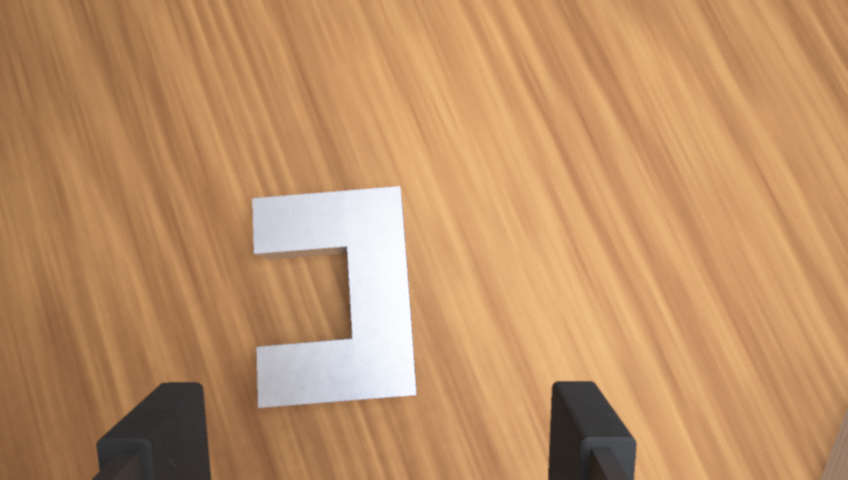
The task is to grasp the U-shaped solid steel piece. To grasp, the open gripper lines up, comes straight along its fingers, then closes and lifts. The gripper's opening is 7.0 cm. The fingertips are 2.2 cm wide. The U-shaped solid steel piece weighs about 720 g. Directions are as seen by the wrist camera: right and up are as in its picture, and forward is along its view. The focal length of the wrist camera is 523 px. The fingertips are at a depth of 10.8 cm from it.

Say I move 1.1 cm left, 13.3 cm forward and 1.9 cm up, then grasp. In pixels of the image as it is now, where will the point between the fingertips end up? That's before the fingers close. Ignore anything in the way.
[380, 287]

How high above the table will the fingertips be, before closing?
1.0 cm

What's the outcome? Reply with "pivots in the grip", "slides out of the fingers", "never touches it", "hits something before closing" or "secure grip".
secure grip
